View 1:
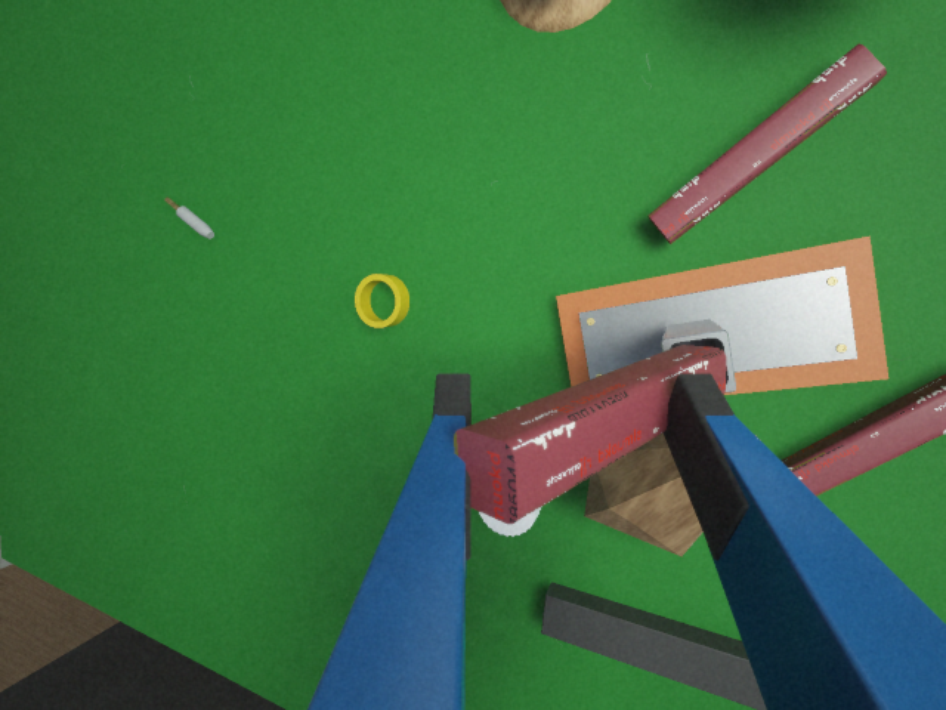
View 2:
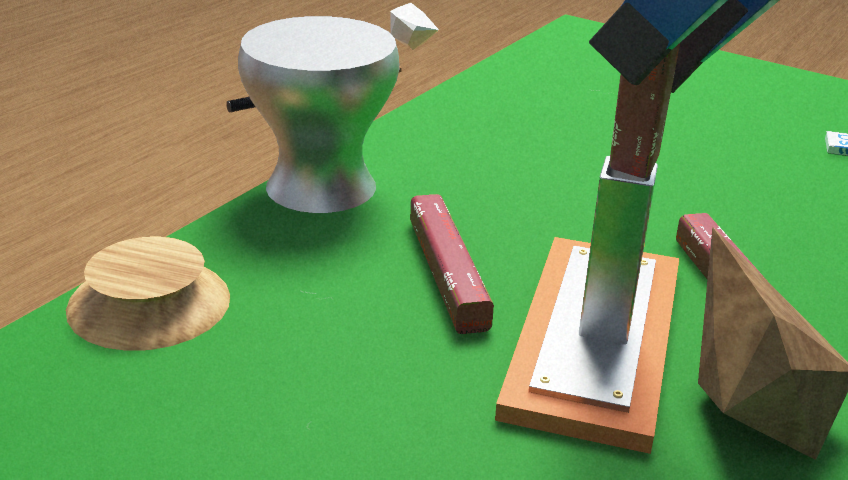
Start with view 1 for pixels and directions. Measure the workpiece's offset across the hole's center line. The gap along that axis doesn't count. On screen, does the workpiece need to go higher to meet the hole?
Yes
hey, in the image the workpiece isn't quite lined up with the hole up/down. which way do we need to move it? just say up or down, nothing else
up
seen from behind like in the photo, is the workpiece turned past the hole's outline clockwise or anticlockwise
clockwise
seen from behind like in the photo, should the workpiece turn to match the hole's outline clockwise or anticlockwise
anticlockwise
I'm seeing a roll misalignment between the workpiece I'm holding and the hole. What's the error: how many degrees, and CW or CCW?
9.8° CW
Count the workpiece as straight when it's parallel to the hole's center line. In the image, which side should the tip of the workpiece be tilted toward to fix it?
Left
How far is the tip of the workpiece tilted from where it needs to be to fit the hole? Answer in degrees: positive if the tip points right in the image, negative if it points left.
+24.4°
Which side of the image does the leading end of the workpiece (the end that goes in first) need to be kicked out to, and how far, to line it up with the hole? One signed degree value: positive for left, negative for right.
24.4°
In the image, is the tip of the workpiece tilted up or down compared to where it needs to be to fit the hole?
up
